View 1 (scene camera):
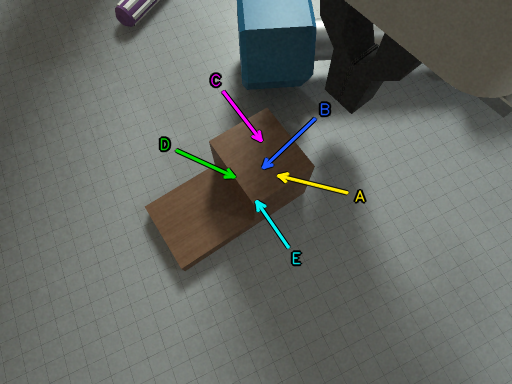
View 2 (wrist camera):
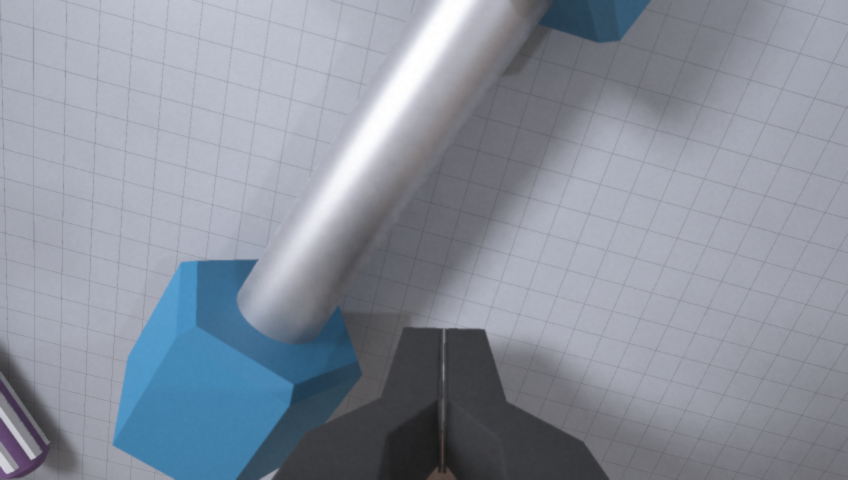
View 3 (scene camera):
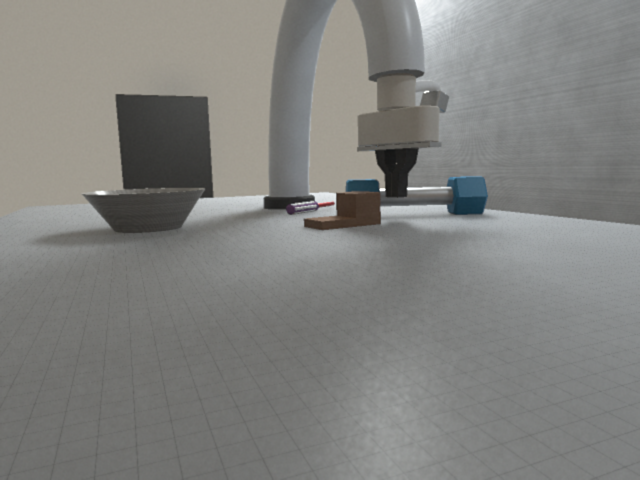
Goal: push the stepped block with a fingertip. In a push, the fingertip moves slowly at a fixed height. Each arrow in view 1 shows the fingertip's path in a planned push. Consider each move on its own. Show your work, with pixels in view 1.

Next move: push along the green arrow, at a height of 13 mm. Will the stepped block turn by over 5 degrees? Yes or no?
Center of mass: (245, 181)
Path: (176, 150) to (233, 176)
The line of the push goes through the center of mass.
The fingertip meets that side 38° from head-on, so it slides along it, and the force ends up left of the center of mass.
That turns it clockwise.
Answer: Yes

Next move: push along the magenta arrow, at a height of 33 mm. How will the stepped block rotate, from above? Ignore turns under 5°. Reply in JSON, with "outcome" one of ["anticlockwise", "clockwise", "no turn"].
Center of mass: (245, 181)
Path: (223, 92) to (260, 140)
Looking along the push, its line passes 16 mm left of the center of mass.
Pushing on the left turns it clockwise.
Answer: {"outcome": "clockwise"}
